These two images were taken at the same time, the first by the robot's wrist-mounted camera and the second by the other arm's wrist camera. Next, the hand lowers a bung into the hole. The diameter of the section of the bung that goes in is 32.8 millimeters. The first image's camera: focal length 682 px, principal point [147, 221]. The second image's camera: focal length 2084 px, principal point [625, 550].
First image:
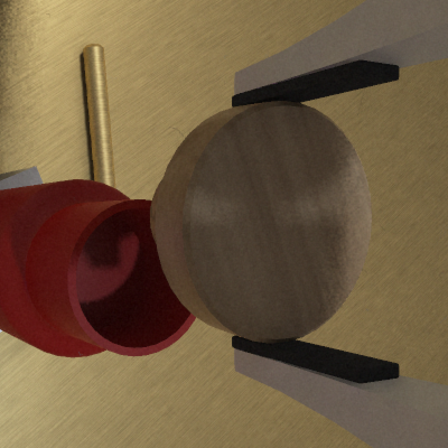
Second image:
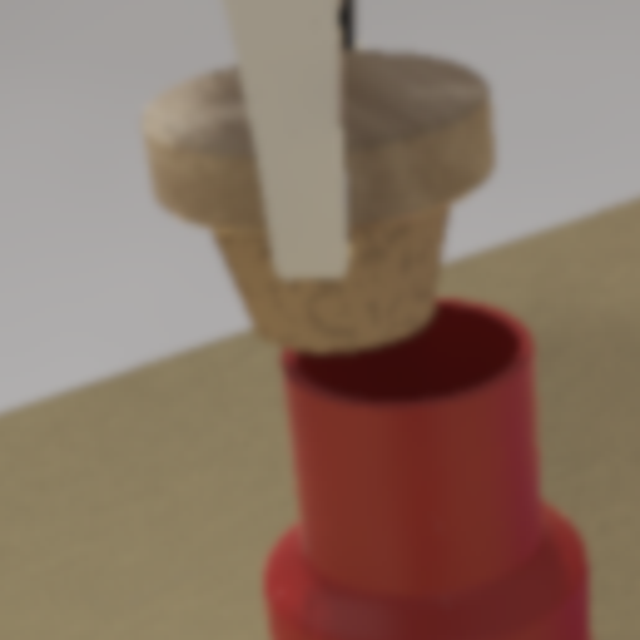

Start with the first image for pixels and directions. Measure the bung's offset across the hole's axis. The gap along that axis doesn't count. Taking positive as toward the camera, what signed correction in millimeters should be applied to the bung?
+6.6 mm
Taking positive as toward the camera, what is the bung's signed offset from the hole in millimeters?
-6.6 mm
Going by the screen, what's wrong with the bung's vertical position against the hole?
It's high
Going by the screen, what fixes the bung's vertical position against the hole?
Bring it lower
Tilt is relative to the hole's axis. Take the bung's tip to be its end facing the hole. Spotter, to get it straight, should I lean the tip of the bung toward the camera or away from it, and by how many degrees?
Away from the camera, 2°
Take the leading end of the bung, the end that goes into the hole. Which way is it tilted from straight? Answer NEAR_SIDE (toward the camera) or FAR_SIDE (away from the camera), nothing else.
NEAR_SIDE
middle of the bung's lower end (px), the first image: [197, 215]
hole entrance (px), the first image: [141, 277]
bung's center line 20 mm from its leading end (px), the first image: [252, 220]
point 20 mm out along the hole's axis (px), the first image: [184, 284]
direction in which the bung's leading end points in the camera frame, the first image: [-0.49, -0.06, 0.87]
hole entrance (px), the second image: [408, 349]
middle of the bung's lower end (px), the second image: [343, 315]
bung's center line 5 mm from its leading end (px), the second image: [339, 281]
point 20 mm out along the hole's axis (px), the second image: [397, 223]
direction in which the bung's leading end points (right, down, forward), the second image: [0.05, 0.88, 0.48]
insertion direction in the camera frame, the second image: [0.02, 0.85, 0.52]
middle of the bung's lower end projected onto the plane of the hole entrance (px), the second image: [351, 398]
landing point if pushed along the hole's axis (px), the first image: [169, 215]
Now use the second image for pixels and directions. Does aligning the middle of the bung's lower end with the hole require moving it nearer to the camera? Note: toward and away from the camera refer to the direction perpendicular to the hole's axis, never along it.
no
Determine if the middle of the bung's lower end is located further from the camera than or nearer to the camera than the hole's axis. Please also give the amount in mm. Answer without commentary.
nearer, 14.3 mm
